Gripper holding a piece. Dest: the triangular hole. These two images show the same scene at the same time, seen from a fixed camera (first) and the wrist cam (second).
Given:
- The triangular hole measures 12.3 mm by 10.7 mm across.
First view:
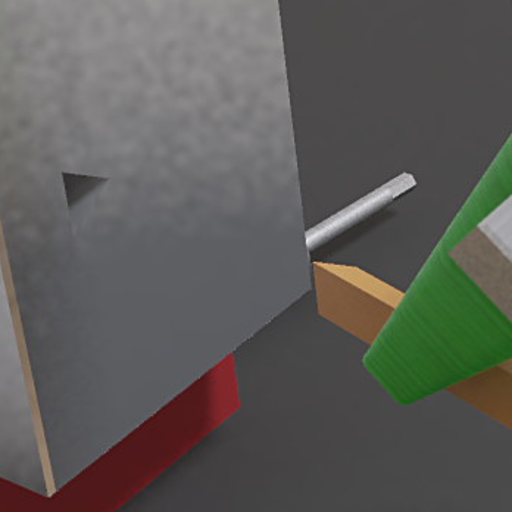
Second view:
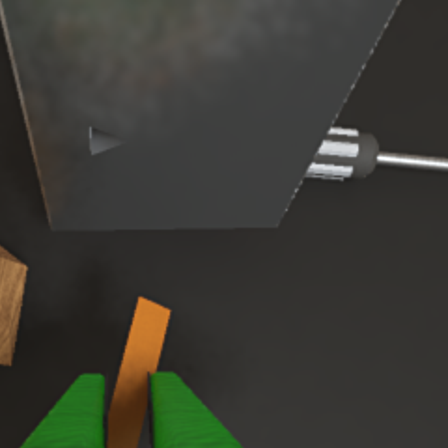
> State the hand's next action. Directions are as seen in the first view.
Swing the piece's rear end 10° toward the top of the picture and 12° away from the viewer, pivoting on its tip. Move the piece 3 mm toward the top of the picture and 16 mm toward the viewer. Then push it straight in.
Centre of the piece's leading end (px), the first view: (328, 280)
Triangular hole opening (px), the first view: (81, 195)
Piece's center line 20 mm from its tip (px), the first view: (411, 327)
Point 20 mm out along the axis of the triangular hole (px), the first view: (170, 219)
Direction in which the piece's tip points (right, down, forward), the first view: [-0.57, -0.31, 0.76]
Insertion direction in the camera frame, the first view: [-0.77, -0.18, 0.62]
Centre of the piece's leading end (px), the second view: (149, 304)
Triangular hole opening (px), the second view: (103, 141)
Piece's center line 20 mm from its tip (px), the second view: (131, 375)
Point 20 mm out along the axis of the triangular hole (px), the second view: (104, 208)
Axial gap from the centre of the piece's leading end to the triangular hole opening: 42 mm
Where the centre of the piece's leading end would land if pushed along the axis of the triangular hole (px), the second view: (144, 166)
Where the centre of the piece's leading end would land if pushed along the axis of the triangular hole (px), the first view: (134, 227)
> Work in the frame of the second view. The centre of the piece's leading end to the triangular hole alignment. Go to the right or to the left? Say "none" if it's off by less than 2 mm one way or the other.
Left
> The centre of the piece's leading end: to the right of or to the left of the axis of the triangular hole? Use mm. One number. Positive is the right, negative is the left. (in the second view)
11
